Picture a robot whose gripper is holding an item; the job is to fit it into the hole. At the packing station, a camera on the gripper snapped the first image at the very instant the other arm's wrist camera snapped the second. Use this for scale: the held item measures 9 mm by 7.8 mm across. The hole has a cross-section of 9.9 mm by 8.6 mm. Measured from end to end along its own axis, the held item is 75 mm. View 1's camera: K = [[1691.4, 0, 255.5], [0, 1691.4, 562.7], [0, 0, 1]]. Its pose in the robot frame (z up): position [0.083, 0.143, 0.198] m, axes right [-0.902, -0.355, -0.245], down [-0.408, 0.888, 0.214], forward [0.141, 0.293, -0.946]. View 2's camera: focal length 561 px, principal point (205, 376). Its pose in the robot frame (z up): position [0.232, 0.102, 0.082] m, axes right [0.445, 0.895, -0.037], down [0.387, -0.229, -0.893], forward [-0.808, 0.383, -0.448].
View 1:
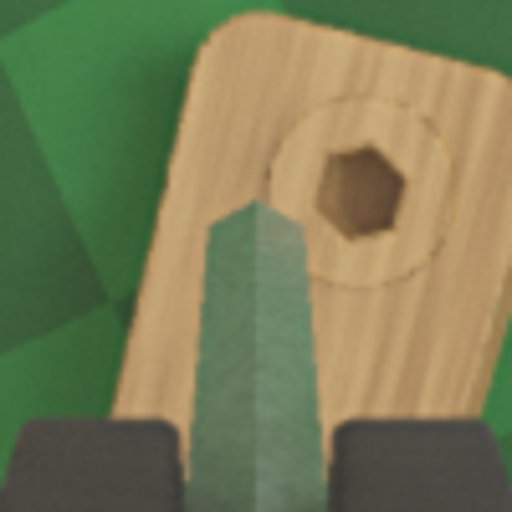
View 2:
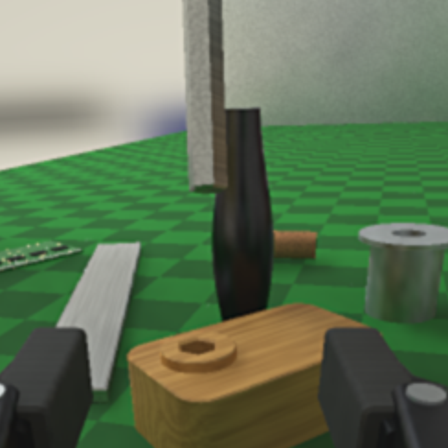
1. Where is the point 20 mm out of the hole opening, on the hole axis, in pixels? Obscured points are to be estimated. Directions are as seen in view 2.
(194, 267)

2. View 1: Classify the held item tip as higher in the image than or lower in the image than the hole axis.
Lower

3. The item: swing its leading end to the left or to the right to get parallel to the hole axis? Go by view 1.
Right

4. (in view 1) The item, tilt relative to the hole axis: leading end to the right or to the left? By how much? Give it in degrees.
Left, 14°

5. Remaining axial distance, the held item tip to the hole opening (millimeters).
37.0 mm

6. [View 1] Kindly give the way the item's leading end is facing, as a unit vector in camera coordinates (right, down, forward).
[0.00, -0.47, 0.88]

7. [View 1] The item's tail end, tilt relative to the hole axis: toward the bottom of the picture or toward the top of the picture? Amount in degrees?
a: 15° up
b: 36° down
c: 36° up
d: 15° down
d

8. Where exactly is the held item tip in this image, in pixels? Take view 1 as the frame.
(256, 251)

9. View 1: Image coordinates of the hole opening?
(357, 193)

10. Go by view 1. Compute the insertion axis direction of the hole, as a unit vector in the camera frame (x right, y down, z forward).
[0.24, -0.21, 0.95]

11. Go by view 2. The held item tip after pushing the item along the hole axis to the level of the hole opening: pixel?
(213, 341)

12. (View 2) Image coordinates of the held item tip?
(208, 190)

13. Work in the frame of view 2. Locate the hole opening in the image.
(198, 345)

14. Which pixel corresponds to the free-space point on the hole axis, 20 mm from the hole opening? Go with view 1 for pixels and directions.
(316, 195)

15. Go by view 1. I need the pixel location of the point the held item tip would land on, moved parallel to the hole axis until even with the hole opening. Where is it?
(344, 236)
